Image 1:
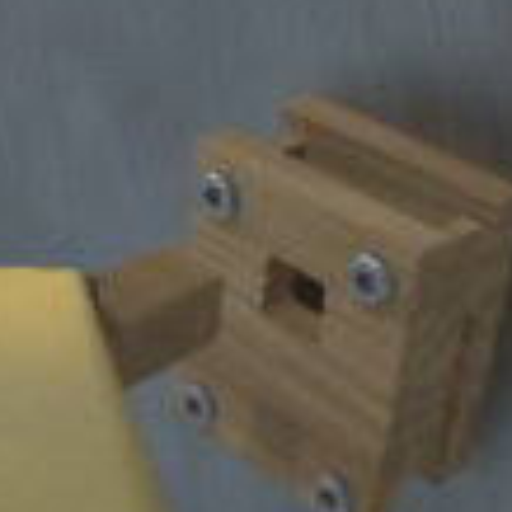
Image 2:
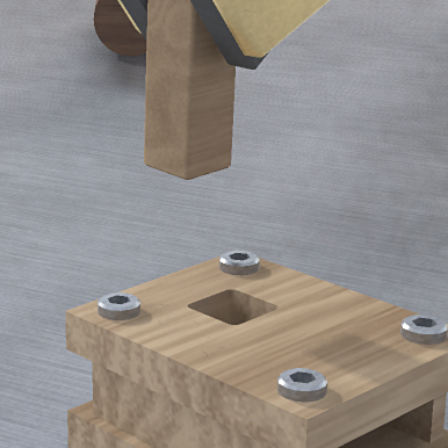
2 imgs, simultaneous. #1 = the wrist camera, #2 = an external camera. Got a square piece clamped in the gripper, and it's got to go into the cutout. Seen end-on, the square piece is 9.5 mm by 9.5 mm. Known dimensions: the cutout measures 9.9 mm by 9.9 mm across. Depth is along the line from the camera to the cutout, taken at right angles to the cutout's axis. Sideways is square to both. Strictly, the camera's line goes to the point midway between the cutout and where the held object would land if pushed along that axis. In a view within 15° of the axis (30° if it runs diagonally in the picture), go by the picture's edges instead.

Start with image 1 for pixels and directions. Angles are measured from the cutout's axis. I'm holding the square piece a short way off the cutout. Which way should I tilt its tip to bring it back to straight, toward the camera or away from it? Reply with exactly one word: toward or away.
away
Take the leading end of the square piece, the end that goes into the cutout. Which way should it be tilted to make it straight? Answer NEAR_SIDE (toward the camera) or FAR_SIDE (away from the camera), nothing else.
FAR_SIDE
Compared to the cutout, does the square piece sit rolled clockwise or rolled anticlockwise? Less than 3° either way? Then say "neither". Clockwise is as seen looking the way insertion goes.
neither
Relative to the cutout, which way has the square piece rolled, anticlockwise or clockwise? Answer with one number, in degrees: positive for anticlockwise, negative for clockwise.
0.0
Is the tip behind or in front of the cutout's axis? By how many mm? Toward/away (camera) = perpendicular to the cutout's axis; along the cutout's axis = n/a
8 mm in front
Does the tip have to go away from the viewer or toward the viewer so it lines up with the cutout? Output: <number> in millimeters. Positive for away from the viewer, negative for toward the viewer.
8
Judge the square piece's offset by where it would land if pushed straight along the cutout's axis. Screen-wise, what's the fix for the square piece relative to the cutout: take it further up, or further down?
Take it further down on the screen.
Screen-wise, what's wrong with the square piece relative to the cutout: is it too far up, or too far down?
It's too far up on the screen.
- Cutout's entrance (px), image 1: (292, 301)
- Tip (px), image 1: (194, 289)
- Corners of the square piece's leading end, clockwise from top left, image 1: (166, 237), (226, 273), (221, 342), (164, 304)
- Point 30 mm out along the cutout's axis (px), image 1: (109, 396)
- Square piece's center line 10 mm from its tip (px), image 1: (126, 324)
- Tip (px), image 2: (187, 166)
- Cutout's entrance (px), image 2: (232, 306)
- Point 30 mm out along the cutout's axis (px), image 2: (237, 105)
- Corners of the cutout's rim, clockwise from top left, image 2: (184, 305), (231, 288), (282, 307), (234, 326)
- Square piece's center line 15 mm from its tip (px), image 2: (190, 66)
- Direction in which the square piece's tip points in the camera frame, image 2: [0.01, 0.93, 0.37]
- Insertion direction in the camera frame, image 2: [0.03, 0.94, 0.34]
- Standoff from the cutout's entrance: 19 mm
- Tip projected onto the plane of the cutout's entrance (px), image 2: (185, 285)
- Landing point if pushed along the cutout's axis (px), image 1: (306, 234)
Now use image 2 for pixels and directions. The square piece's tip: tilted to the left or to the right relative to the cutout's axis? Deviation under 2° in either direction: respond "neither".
neither
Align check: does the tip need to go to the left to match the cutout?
No
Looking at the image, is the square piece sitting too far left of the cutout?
Yes
